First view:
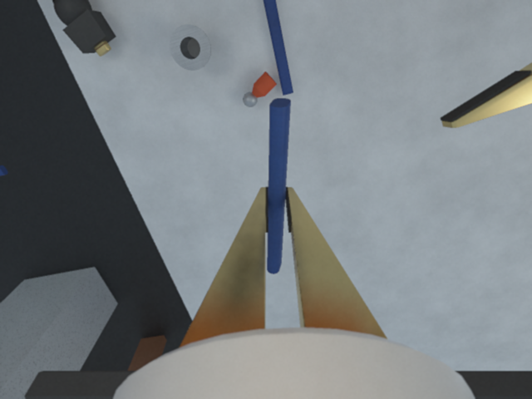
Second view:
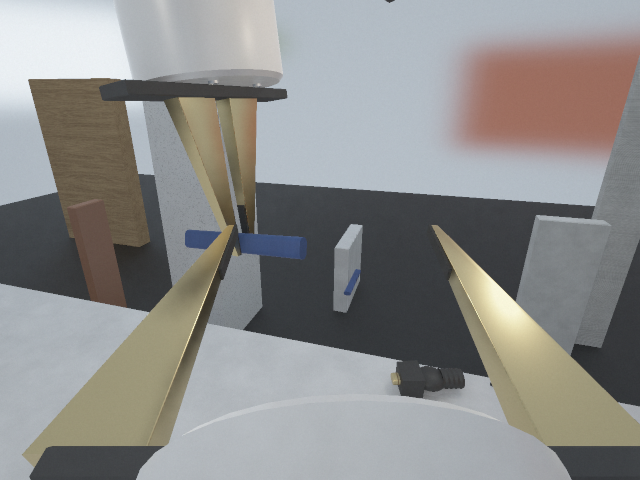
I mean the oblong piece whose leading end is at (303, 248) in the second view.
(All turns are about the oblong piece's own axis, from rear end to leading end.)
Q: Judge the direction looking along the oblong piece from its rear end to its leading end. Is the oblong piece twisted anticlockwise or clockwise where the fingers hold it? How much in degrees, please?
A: Anticlockwise, 15.5°
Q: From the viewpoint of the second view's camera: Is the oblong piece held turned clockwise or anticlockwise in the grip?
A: Clockwise
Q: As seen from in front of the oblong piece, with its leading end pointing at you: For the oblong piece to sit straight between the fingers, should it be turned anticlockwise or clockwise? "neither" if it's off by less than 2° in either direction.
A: Anticlockwise
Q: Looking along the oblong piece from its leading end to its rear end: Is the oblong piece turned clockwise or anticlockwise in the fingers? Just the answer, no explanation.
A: Clockwise
